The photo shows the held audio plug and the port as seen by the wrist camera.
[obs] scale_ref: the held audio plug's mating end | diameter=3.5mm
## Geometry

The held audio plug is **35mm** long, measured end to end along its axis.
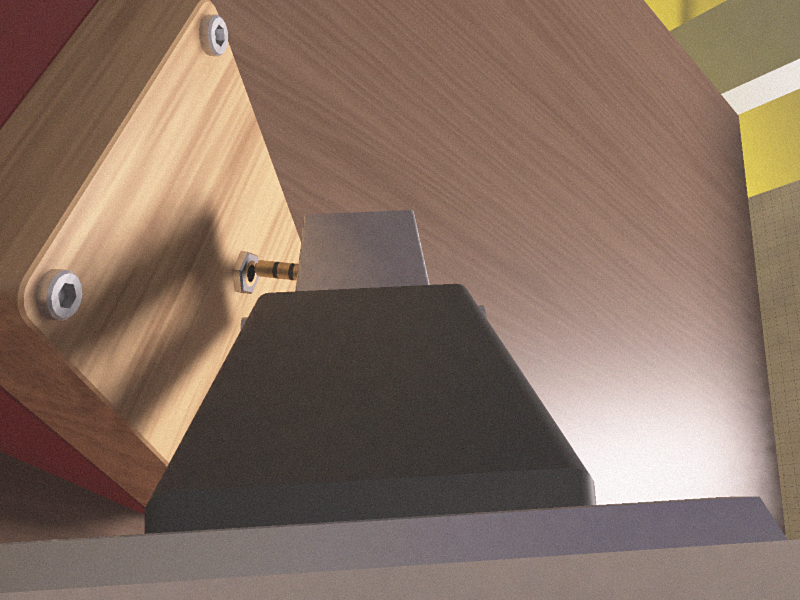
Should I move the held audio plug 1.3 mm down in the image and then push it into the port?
Yes. It's already straight, so go ahead.
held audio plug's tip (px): (257, 267)
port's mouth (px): (251, 273)
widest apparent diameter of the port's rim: 18 px
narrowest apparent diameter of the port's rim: 8 px
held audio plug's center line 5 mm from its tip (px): (279, 270)
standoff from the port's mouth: 1.0 mm
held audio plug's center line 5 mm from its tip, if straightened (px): (279, 270)
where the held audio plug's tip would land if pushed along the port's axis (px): (252, 267)
